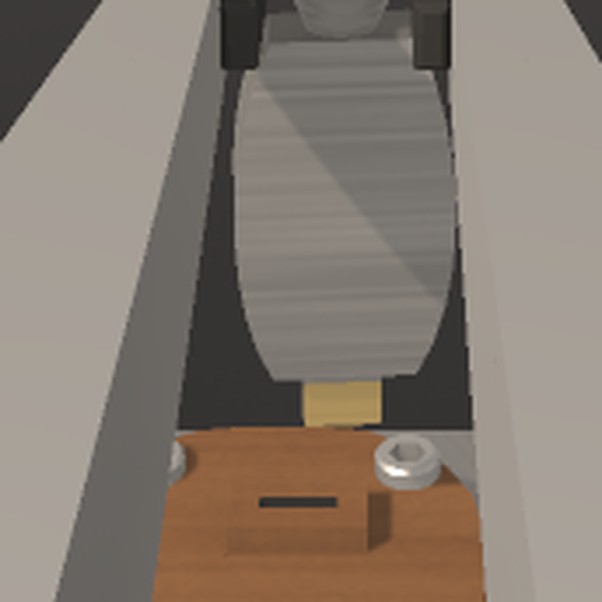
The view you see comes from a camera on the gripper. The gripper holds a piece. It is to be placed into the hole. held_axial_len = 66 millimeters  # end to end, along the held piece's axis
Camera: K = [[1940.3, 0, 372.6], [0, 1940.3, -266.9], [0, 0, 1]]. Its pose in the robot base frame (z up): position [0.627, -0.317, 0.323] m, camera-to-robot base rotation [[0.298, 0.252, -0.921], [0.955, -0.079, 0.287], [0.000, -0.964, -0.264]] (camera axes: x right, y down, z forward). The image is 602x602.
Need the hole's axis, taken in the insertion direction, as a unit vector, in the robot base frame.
[0.00, 0.00, -1.00]
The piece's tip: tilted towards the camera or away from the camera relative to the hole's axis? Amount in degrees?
3° towards
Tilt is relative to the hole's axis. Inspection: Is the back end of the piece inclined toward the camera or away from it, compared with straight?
The back end is inclined 3° away from the camera.
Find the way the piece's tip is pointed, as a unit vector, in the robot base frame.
[0.04, -0.01, -1.00]
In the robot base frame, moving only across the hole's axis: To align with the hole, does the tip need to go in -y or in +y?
-y
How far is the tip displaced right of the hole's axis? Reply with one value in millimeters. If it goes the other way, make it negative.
3.3
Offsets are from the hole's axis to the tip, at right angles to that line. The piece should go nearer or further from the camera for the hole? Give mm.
Further, 2.3 mm.
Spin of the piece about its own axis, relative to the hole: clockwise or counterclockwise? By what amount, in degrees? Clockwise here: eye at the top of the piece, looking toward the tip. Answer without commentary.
5° counterclockwise
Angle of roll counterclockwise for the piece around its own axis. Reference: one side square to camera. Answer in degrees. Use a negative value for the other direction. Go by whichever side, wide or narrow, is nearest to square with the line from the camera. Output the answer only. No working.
4
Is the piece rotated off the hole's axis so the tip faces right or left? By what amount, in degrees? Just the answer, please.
0°
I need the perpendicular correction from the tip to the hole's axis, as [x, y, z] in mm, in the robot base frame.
[-3.1, -2.5, 0.0]
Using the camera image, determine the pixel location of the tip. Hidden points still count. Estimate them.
x=342, y=422
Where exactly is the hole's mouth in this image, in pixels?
x=298, y=502
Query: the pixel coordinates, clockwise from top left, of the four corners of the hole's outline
x=258, y=497, x=338, y=497, x=338, y=507, x=257, y=507
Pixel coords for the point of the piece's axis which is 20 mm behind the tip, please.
x=341, y=162
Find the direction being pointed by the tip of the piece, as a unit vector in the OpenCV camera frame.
[0.00, 0.98, 0.22]
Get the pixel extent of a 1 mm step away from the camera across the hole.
8.8
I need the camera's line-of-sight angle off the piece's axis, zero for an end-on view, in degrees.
58
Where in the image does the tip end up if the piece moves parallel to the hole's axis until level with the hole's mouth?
x=343, y=522
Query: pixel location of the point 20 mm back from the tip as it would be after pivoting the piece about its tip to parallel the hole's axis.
x=341, y=168
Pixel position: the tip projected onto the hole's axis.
x=297, y=403
